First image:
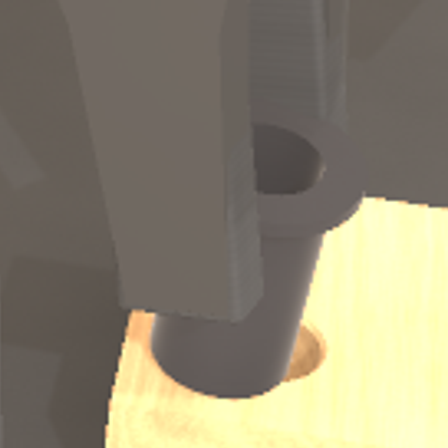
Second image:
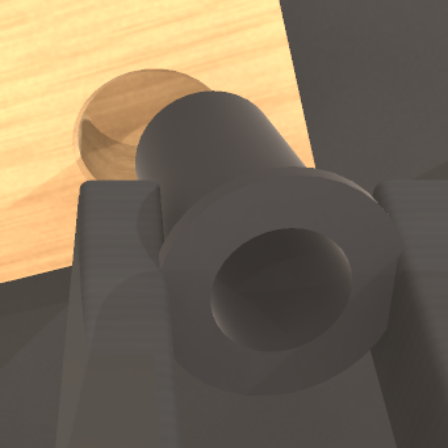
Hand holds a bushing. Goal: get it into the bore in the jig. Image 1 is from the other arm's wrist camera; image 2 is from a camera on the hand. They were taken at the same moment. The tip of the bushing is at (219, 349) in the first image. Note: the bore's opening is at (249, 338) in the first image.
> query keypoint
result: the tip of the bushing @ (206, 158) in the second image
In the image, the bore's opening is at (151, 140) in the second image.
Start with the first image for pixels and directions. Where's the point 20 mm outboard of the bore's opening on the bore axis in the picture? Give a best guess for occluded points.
(271, 206)

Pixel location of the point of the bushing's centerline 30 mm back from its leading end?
(265, 165)

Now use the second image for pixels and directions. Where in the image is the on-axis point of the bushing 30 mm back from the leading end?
(278, 285)

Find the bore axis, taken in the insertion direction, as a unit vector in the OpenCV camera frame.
[0.00, -0.50, 0.87]

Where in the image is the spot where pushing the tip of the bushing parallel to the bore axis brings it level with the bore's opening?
(204, 152)

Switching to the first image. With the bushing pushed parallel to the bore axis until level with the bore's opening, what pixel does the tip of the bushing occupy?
(218, 359)

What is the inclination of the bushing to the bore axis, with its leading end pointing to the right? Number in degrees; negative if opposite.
-4

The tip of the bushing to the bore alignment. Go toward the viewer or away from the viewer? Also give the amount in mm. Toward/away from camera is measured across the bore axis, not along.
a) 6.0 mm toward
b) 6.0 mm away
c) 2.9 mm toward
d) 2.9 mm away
b

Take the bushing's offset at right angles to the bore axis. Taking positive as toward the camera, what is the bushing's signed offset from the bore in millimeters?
+6.0 mm

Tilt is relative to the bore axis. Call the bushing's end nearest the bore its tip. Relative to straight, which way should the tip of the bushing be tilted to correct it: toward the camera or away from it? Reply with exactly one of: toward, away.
toward
